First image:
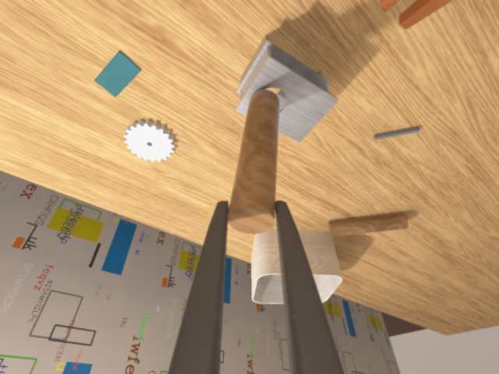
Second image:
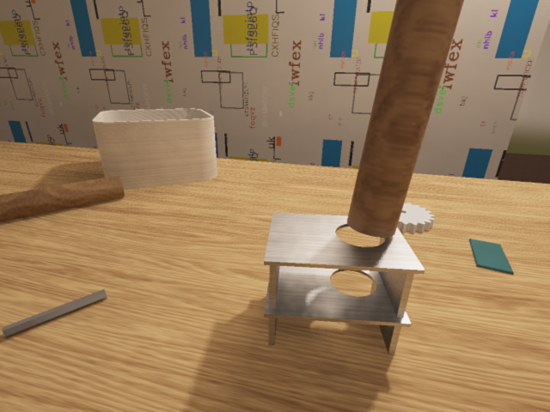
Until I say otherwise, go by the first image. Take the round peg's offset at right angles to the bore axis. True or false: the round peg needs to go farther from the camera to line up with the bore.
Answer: True
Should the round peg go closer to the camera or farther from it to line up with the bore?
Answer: Farther
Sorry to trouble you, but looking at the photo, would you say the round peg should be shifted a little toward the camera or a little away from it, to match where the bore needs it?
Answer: away
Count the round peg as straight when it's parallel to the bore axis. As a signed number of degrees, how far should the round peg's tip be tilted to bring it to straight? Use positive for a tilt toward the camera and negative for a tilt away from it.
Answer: +1.6°
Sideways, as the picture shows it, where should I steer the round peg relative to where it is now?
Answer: Further right
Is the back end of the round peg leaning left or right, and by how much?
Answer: Left, 5.9°
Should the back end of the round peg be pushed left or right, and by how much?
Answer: Right, 5.9°
